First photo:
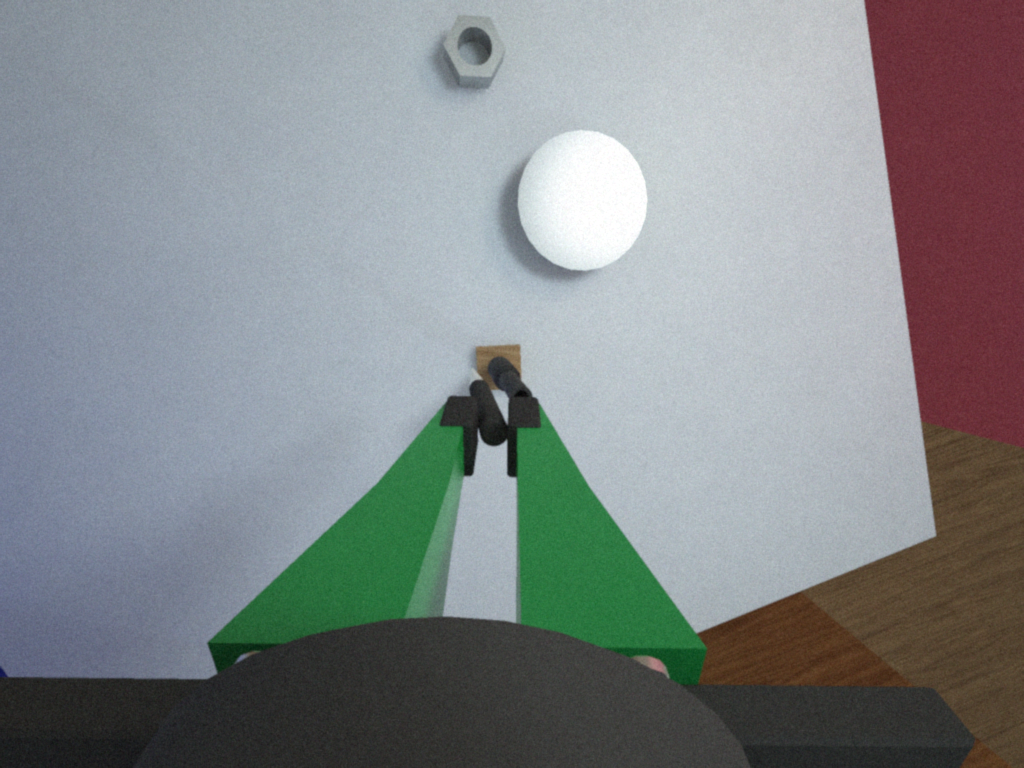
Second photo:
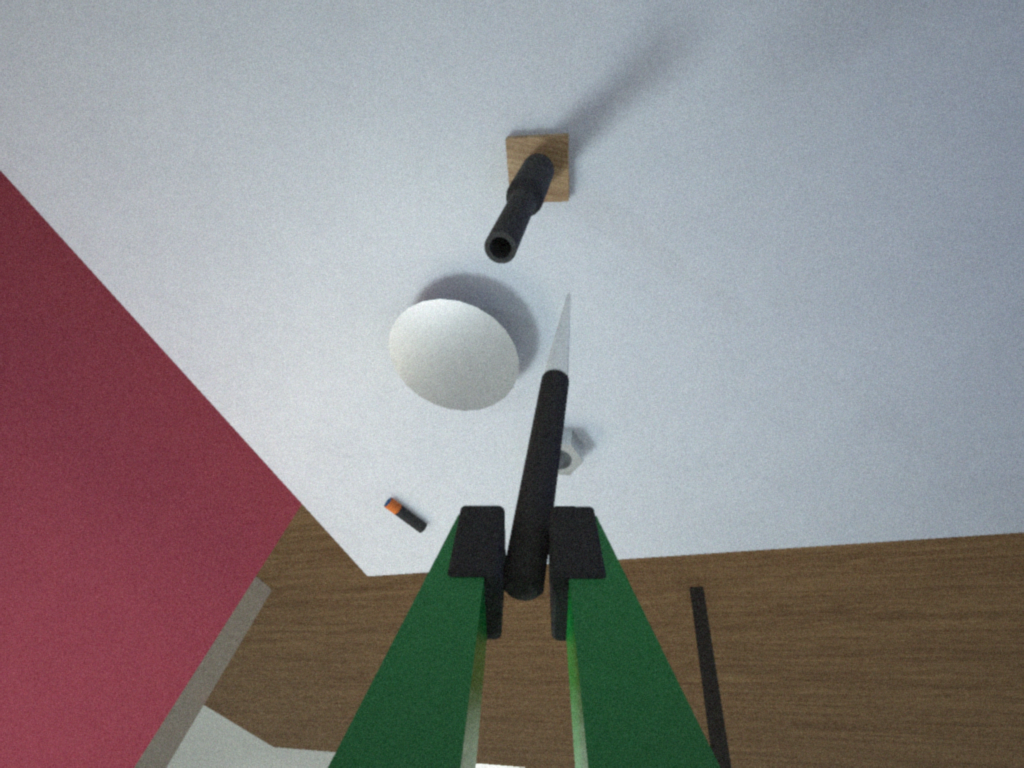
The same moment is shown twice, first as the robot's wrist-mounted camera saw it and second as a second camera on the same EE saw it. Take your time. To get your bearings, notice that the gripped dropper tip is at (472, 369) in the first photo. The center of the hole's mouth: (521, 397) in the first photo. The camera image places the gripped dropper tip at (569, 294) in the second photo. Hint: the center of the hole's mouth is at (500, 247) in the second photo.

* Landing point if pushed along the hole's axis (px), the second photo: (569, 290)
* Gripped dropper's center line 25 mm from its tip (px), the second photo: (563, 332)
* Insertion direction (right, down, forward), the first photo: [-0.14, -0.19, 0.97]
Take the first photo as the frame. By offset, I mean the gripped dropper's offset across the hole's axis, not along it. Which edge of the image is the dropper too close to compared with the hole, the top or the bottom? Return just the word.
top
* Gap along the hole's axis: 3.1 mm
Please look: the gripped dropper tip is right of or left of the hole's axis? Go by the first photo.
Left
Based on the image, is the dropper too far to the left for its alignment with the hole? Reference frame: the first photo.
Yes
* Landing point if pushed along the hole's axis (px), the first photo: (472, 368)
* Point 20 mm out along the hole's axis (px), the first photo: (528, 406)
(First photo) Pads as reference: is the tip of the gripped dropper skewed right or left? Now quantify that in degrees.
8° left
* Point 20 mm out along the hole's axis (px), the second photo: (488, 272)
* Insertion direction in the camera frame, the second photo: [0.16, -0.61, 0.78]
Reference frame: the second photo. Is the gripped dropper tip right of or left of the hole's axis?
Right
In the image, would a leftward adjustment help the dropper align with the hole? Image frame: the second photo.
Yes
